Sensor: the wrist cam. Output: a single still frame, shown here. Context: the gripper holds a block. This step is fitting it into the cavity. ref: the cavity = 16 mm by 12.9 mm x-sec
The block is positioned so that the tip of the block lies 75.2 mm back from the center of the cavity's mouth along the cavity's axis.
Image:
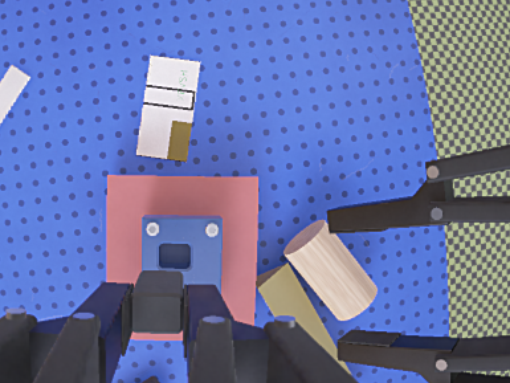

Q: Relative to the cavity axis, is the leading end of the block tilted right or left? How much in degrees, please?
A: 0°
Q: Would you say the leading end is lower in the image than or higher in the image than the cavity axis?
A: Higher
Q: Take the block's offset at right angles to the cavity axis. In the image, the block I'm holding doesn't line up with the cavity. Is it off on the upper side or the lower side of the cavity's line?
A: upper
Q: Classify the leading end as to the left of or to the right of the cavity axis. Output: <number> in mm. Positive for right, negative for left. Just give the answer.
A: -4
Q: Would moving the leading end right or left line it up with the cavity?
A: Right
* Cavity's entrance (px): (174, 256)
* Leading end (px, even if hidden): (161, 287)
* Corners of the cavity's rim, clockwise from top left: (158, 243), (190, 244), (190, 269), (158, 268)
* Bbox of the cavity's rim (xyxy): [158, 243, 190, 269]
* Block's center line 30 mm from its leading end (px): (157, 310)
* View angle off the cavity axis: 10°
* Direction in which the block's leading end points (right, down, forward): [0.02, 0.03, 1.00]
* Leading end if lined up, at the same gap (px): (171, 292)
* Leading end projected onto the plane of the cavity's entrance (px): (167, 253)
